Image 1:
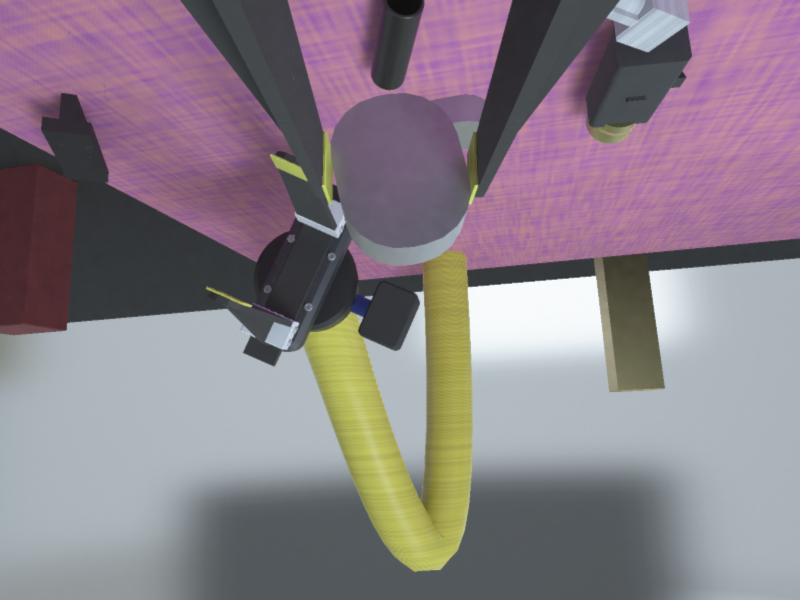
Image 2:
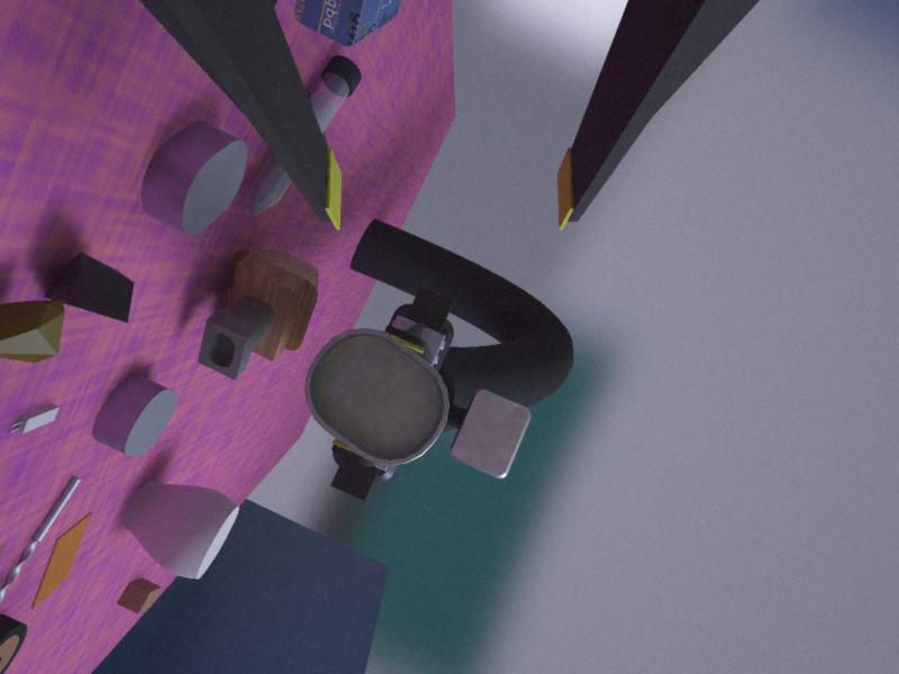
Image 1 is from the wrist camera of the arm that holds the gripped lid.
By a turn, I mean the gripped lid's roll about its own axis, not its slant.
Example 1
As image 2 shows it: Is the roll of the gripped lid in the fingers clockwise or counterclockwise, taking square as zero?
Clockwise
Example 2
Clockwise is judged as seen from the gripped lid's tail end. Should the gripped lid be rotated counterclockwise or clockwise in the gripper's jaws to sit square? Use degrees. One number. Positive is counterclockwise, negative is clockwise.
-13
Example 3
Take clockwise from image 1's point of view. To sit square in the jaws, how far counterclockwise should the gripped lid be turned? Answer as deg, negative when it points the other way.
-13
